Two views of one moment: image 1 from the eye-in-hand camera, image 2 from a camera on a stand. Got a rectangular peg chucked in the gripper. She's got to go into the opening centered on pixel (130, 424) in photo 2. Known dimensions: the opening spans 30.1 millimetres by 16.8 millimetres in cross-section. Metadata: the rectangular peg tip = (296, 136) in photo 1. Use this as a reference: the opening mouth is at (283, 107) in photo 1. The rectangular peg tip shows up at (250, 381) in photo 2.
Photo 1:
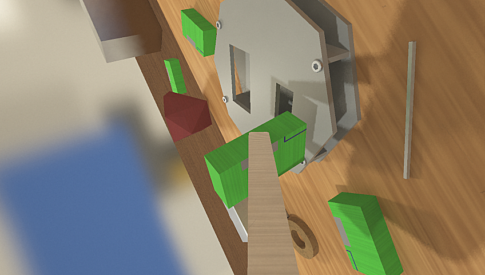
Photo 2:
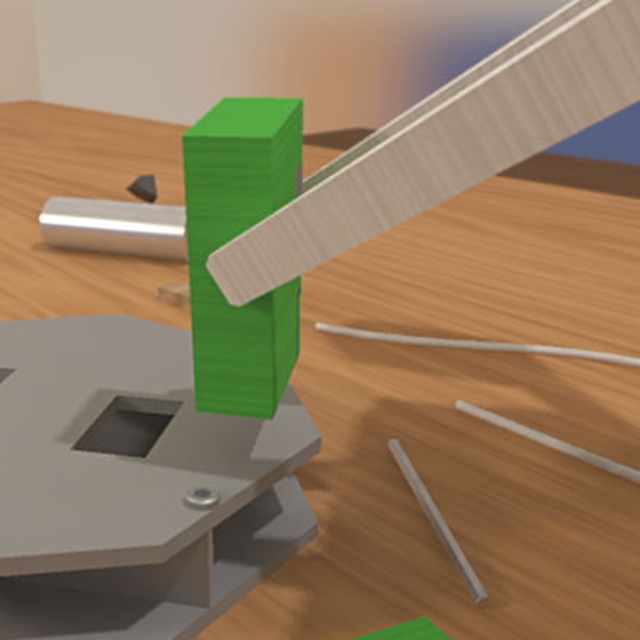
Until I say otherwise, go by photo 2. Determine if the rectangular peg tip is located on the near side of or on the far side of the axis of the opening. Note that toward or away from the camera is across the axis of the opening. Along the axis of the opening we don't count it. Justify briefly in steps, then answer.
Photo 2: tip at (250, 381), opening at (130, 424)
Photo 1: tip at (296, 136), opening at (283, 107)
Let g be the gap along the axis, d the offset away from photo 2's camera, and s the offset to the right in photo 2
s ≈ 26.0 mm
In photo 2 it looks 7.7 mm out along the axis: 0.91 g + 0.42 d - 0.03 s = 7.7
In photo 1 it looks 18.4 mm across the axis (down is positive): -0.92 d + 0.4 s = 18.4
Solving: g = 13.3 mm, d = -8.7 mm
So: Near side

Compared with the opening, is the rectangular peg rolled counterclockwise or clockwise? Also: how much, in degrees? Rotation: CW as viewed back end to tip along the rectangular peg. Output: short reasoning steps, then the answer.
Across its tip, its midline runs from (214, 377) to (287, 384)
Matched to the opening, that would run from (214, 378) to (287, 384)
So it's rolled about 1° clockwise
So: 1 deg clockwise

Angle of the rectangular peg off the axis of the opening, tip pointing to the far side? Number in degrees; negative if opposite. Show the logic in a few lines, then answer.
If it were straight, the rectangular peg would be seen about 68° from end-on
It's seen about 61° from end-on
Its back end leans 68 - 61 = 7° to the near side, so its tip points to the far side
So: +7

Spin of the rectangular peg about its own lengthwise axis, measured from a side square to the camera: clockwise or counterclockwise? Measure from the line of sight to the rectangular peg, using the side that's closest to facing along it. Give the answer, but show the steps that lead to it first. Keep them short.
Across its tip, its midline runs from (214, 377) to (287, 384)
Square to the camera, that would run from (213, 382) to (287, 380)
So it's rolled about 13° clockwise
So: Clockwise

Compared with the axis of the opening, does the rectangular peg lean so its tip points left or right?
Right

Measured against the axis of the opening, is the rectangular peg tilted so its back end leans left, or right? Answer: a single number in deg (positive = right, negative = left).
-2
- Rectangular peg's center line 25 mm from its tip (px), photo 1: (262, 156)
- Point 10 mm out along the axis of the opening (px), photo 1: (271, 112)
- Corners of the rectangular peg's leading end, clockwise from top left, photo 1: (287, 110), (306, 123), (304, 160), (287, 146)
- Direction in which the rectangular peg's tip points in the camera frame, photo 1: [0.83, -0.45, 0.35]
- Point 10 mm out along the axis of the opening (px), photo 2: (128, 382)
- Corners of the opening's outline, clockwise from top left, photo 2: (116, 395), (184, 401), (145, 458), (69, 449)
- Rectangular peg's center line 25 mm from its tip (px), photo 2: (248, 268)
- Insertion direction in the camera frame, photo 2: [0.03, 0.91, 0.40]
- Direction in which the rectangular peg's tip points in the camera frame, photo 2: [0.05, 0.86, 0.50]
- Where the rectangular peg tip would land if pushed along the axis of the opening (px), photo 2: (249, 439)
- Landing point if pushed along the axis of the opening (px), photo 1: (312, 128)
